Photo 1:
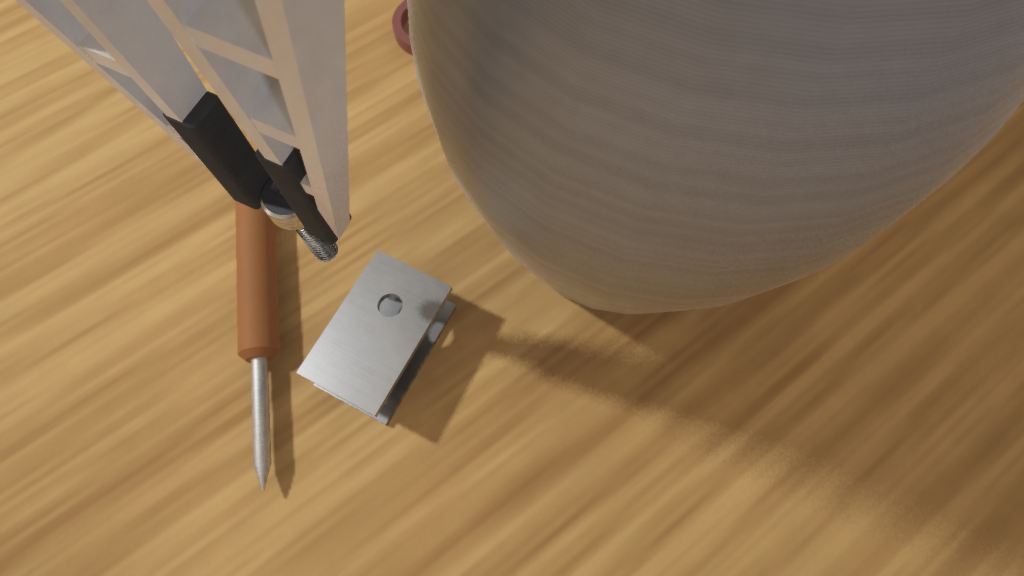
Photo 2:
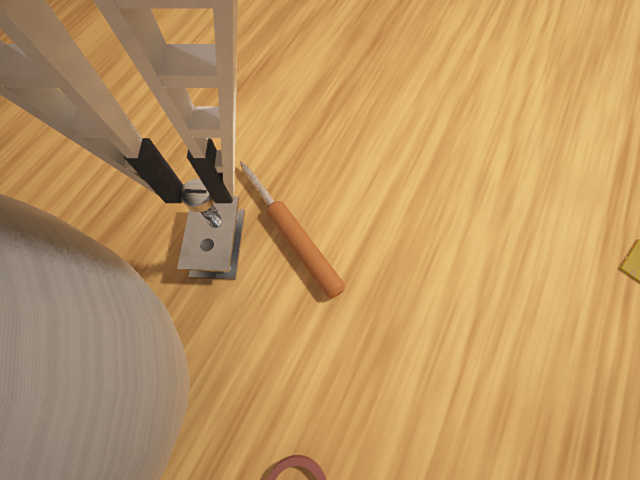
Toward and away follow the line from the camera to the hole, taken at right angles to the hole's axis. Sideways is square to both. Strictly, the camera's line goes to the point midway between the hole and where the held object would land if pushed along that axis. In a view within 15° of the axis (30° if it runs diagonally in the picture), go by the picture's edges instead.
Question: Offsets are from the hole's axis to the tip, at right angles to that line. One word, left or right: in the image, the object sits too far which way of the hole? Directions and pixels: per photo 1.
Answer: left
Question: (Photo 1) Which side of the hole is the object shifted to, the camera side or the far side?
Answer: The far side, 9.7 mm.
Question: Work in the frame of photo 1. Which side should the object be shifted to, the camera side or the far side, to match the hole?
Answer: The camera side, 9.7 mm.
